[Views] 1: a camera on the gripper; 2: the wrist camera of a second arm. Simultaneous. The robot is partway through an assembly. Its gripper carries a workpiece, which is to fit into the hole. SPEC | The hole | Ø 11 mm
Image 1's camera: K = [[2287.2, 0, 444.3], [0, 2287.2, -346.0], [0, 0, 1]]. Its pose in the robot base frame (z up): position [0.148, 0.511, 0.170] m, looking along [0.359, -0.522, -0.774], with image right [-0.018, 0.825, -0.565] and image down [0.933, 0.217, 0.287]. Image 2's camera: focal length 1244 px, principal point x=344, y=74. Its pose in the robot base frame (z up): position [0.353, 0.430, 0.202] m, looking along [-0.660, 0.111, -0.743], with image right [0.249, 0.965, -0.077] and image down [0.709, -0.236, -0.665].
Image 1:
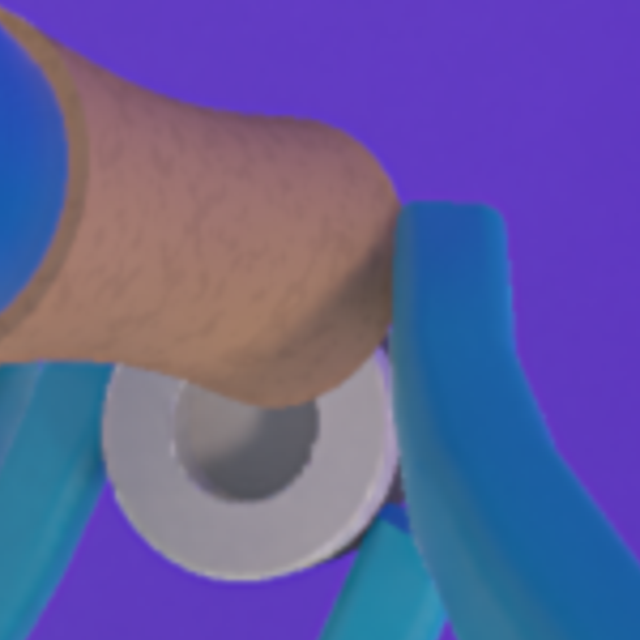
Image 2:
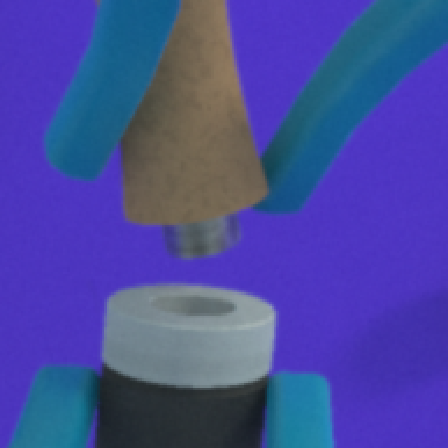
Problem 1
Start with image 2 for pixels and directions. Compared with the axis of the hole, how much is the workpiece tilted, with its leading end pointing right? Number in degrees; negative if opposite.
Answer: +15
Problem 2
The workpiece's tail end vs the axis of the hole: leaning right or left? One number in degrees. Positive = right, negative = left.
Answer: -15
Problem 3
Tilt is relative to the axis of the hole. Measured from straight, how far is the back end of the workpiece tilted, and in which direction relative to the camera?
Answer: 6°, toward the camera
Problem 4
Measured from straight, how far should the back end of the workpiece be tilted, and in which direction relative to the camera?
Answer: 6°, away from the camera
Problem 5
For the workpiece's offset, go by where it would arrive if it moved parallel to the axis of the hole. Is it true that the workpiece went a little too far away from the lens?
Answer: Yes
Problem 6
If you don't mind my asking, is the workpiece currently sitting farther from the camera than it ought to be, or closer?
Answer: farther
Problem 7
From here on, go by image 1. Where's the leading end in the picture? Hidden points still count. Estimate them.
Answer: x=316, y=267
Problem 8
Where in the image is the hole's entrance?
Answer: x=244, y=423
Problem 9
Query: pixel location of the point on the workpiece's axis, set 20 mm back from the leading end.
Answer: x=187, y=238
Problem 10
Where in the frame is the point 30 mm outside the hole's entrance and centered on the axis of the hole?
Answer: x=150, y=416
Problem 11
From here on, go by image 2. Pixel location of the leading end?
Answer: x=204, y=245
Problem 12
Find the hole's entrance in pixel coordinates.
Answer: x=192, y=304
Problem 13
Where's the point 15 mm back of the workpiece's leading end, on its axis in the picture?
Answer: x=186, y=141
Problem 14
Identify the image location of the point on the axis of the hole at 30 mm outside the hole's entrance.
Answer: x=214, y=74
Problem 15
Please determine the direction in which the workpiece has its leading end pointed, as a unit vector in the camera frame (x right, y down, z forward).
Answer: [0.14, 0.97, 0.18]
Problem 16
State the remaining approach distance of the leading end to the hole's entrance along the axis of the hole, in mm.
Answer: 5.2 mm
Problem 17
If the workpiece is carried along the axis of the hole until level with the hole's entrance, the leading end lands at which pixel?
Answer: x=200, y=282
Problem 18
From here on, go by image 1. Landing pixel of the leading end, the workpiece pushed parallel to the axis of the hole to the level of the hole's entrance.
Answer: x=327, y=272
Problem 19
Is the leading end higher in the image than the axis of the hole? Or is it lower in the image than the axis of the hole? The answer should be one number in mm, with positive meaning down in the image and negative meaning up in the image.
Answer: -10.8
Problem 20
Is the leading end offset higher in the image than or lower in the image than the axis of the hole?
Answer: Higher
